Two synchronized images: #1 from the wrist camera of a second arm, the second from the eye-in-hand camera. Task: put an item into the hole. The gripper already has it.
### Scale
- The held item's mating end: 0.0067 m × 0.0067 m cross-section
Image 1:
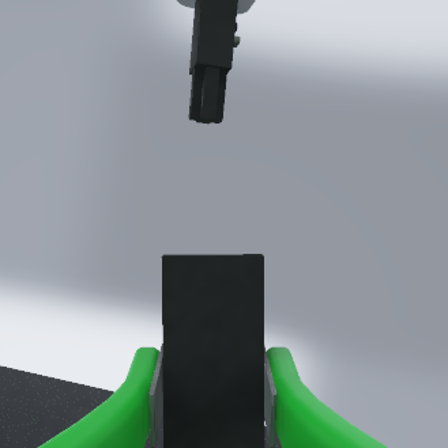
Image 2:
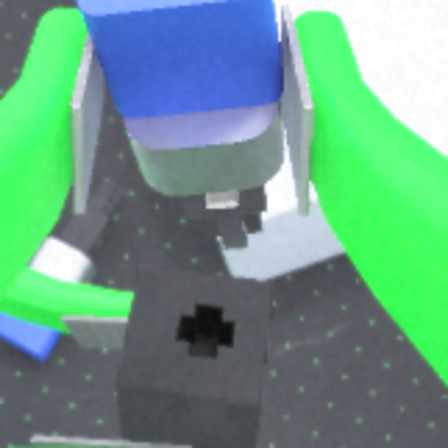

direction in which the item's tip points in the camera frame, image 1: [-0.09, 0.98, 0.16]

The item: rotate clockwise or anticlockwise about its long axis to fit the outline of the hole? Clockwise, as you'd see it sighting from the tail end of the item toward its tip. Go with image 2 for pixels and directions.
clockwise
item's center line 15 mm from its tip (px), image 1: (212, 44)
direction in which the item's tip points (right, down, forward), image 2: [0.15, 0.55, 0.82]

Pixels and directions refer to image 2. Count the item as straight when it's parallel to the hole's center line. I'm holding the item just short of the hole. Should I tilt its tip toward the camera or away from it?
Toward the camera.

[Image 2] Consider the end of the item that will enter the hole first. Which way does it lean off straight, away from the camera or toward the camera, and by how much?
Away from the camera, 5°
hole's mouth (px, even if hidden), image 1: (209, 259)
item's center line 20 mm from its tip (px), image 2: (215, 145)

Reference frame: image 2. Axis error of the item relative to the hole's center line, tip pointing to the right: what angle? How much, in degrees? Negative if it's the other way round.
7
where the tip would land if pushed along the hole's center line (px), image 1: (206, 260)
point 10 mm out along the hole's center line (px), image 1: (209, 209)
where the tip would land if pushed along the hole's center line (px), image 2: (230, 329)
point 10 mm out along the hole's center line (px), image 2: (206, 297)

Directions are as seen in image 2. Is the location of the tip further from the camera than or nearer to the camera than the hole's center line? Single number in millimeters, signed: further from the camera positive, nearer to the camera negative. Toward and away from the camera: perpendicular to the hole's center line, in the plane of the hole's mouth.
0.3
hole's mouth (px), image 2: (206, 330)
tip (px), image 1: (205, 120)
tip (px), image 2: (235, 224)
